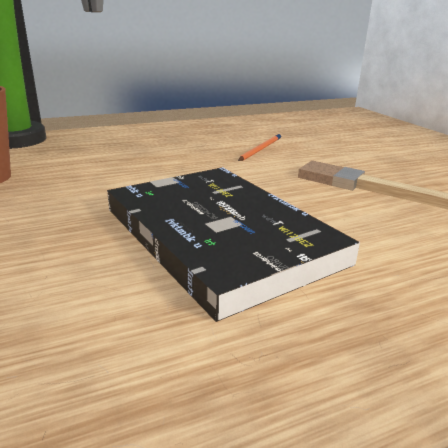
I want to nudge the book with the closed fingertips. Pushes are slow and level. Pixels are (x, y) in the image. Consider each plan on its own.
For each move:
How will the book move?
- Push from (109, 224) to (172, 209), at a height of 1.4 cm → It slides, and turns clockwise by about 20° (seen from above).
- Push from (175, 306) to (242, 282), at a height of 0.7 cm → It slides, and turns counterclockwise by about 15° (seen from above).
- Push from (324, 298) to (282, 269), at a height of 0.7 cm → It slides along with almost no turn.
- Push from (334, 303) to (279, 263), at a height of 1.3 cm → It slides along with almost no turn.
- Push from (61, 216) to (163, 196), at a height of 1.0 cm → It slides, and turns clockwise by about 20° (seen from above).
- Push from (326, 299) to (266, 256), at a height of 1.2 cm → It slides along with almost no turn.
